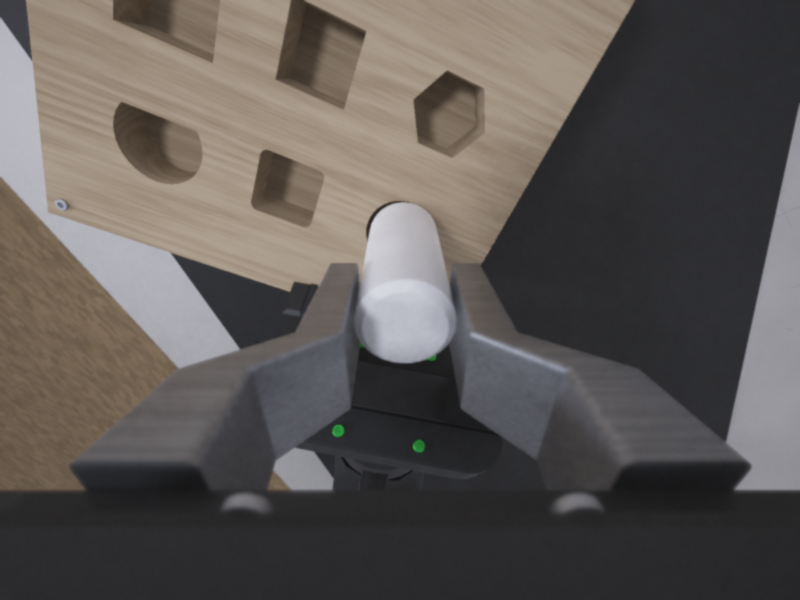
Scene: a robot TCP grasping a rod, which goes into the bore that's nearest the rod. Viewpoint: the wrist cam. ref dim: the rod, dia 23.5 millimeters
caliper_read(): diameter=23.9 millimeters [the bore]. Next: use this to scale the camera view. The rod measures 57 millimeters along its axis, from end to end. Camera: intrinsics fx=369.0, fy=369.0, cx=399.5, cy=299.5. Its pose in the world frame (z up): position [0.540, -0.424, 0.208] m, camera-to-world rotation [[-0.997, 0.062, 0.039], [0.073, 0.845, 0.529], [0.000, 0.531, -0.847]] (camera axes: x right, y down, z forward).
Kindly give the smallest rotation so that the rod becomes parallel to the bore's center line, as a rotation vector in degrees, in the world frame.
[0, 0, 0]

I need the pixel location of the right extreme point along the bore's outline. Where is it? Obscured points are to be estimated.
(432, 233)

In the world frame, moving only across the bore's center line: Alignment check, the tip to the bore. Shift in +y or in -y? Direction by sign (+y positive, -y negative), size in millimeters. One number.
0.1

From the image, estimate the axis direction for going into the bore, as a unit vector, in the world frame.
[0.00, 0.00, -1.00]

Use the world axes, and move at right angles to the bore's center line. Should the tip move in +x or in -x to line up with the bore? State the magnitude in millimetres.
1.4 mm +x

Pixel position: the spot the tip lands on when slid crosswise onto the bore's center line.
(399, 233)

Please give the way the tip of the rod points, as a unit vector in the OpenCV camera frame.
[0.00, -0.53, 0.85]

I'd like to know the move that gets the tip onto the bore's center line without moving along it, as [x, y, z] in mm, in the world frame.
[1.4, 0.1, 0.0]

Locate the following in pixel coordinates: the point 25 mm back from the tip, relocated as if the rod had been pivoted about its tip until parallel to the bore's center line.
(404, 264)

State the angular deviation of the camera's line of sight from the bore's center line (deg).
22

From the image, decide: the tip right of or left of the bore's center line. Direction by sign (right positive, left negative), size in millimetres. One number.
1.4

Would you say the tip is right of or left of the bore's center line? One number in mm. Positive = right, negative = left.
1.4

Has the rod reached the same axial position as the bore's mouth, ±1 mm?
Yes

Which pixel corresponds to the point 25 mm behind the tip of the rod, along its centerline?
(404, 264)

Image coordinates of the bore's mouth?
(399, 233)

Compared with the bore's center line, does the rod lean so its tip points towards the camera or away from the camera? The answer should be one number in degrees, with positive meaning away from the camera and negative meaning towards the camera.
0

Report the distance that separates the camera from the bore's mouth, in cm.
13.4 cm

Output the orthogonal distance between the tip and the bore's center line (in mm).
1.4
